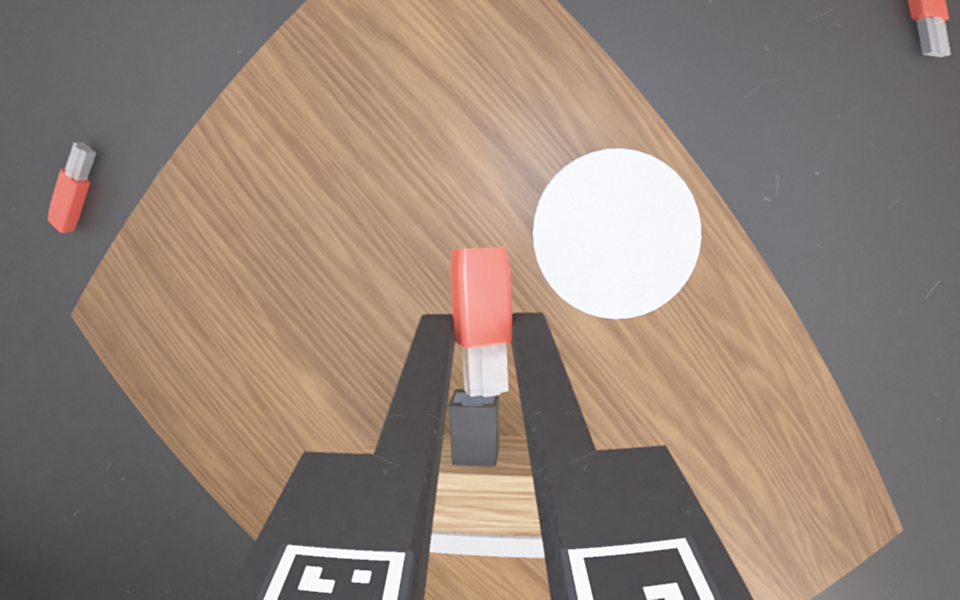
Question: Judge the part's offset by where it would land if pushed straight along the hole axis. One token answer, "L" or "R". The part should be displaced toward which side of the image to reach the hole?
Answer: L

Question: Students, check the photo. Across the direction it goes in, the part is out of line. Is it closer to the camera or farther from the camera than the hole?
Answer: Closer

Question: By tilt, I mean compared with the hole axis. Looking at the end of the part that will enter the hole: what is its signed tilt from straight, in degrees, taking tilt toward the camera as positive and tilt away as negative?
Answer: 7°

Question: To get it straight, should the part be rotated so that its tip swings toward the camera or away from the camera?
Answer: Away from the camera
